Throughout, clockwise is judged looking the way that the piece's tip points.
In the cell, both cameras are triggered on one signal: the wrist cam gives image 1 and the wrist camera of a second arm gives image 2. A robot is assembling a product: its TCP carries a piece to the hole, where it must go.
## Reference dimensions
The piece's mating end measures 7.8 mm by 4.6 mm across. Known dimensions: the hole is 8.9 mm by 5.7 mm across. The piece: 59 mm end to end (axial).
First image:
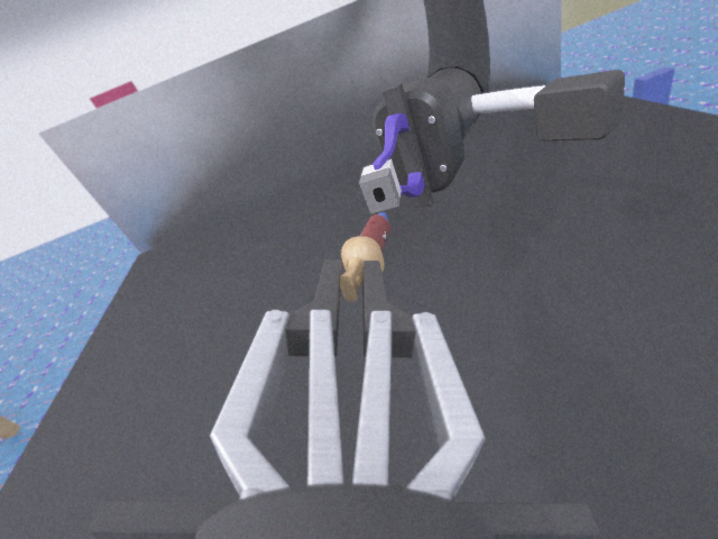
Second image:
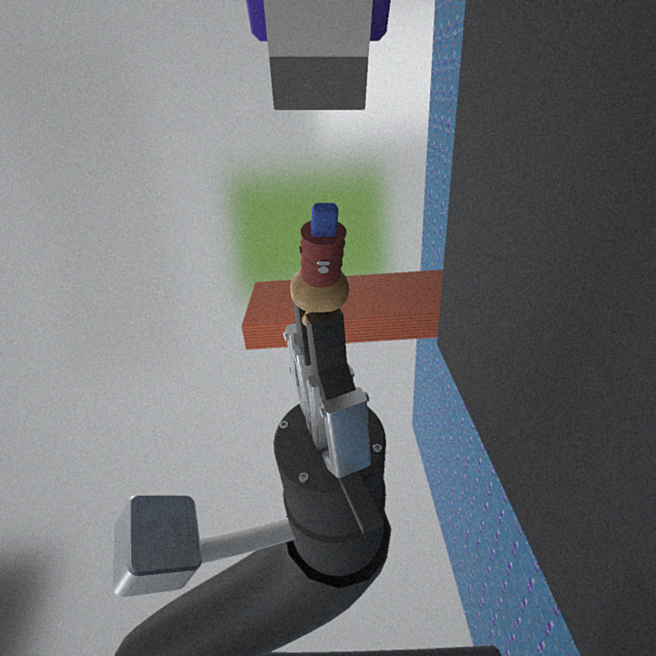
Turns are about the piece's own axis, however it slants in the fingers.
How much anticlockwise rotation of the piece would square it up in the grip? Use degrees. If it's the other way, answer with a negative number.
-17.0
